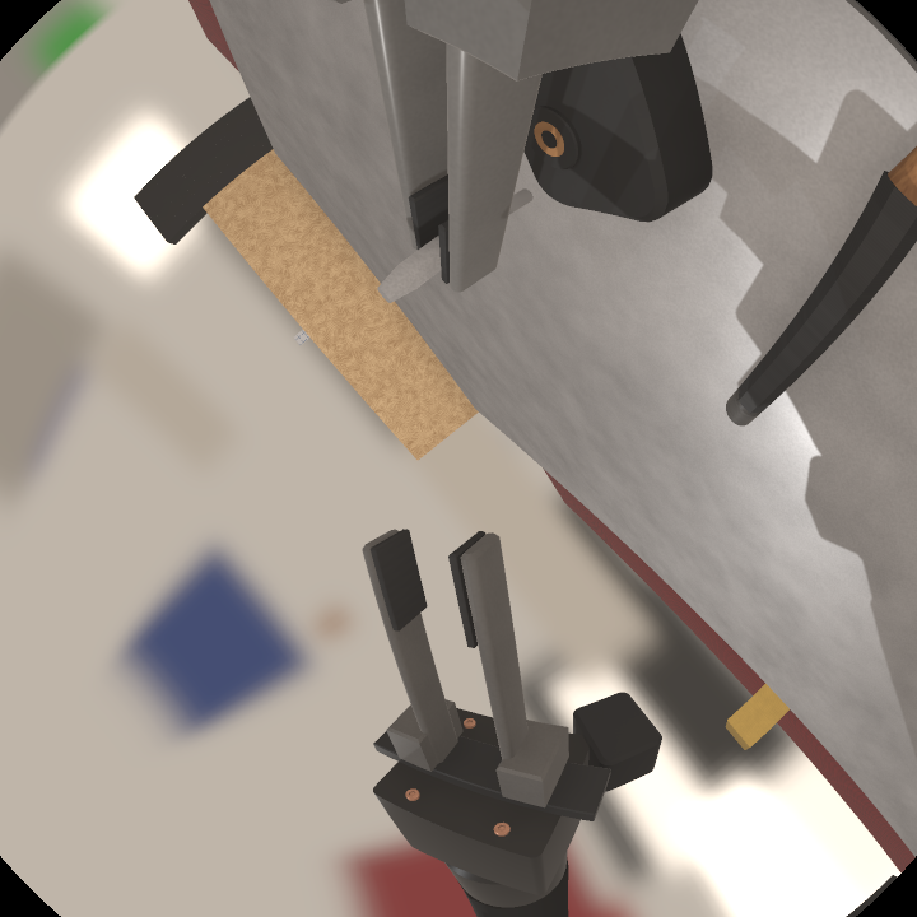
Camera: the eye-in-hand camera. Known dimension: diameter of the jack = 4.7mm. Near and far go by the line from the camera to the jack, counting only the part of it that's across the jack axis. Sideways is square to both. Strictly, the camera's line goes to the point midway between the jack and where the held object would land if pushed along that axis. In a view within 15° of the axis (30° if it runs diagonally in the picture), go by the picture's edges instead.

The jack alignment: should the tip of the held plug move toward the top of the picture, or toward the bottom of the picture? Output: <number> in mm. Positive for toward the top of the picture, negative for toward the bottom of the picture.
10.0
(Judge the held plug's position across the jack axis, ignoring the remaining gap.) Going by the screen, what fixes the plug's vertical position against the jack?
Bring it higher
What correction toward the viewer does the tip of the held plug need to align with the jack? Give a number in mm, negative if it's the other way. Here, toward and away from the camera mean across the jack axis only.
20.4
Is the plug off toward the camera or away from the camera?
away from the camera
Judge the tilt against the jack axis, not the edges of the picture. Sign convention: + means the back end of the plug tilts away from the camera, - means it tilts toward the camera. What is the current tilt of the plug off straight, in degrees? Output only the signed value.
-5
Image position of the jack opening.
[549, 139]
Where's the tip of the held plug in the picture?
[528, 194]
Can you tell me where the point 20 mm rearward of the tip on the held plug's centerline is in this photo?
[473, 229]
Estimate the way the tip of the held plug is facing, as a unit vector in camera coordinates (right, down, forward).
[0.74, -0.67, 0.04]
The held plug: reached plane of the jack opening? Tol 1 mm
Yes
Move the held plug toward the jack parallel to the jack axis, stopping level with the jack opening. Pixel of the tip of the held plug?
[529, 193]
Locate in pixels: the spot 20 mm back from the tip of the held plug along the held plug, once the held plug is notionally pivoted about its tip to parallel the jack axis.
[469, 228]
